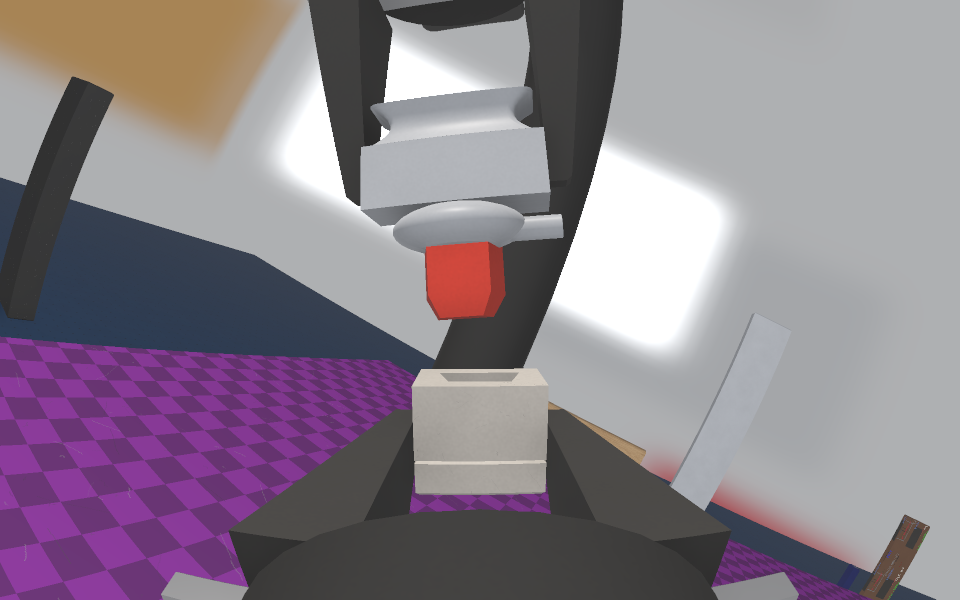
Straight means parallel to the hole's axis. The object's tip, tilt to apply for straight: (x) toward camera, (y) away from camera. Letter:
y
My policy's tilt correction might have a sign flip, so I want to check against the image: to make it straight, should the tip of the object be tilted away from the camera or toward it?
The tip should be tilted away from the camera.
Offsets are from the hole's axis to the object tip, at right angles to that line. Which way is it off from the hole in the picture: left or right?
Left
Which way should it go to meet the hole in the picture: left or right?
Right
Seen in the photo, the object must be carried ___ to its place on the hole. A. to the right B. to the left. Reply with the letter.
A
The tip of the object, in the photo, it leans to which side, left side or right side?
right
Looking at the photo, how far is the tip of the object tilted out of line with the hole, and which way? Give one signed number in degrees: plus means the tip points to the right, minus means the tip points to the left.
3°
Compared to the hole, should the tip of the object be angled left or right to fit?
Left.
